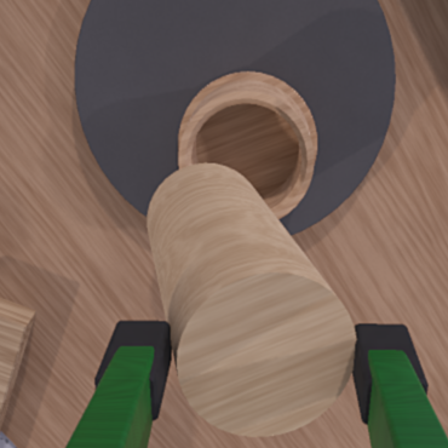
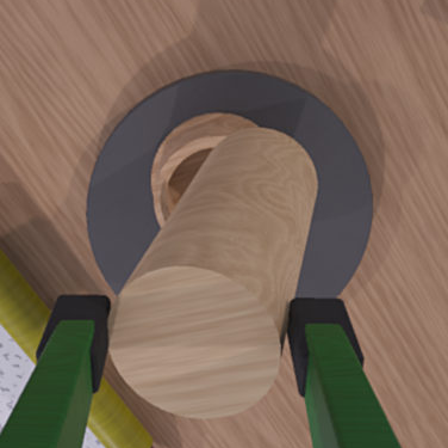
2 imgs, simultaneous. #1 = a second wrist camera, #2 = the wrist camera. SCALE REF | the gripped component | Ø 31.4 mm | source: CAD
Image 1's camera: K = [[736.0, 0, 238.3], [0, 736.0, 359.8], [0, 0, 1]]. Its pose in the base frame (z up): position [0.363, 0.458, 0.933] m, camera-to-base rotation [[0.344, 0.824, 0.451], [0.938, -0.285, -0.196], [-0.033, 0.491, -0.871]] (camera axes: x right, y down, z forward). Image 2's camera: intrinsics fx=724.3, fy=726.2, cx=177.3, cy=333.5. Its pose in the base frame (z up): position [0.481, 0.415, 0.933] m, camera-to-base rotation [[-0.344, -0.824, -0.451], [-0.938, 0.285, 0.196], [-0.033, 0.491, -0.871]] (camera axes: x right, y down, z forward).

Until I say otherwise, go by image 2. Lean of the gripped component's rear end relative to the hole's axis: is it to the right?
No
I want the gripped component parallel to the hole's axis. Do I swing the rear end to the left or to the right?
Right
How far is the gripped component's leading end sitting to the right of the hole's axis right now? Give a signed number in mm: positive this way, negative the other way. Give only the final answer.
12
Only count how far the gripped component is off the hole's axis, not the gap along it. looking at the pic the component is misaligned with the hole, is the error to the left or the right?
to the right
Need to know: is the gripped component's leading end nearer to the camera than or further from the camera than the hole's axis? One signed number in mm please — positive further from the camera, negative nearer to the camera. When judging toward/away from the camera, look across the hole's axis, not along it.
-9
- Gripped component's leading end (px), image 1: (205, 222)
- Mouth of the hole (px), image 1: (246, 162)
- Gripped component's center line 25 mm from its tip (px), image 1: (219, 251)
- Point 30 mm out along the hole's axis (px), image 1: (243, 193)
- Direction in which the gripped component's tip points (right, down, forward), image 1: [-0.17, -0.45, 0.88]
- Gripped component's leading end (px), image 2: (258, 186)
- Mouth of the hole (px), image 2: (217, 200)
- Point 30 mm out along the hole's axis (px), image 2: (219, 238)
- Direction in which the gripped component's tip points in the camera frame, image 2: [0.23, -0.51, 0.83]
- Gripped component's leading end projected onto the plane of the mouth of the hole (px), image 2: (254, 164)
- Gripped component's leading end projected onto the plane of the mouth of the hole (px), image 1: (210, 199)
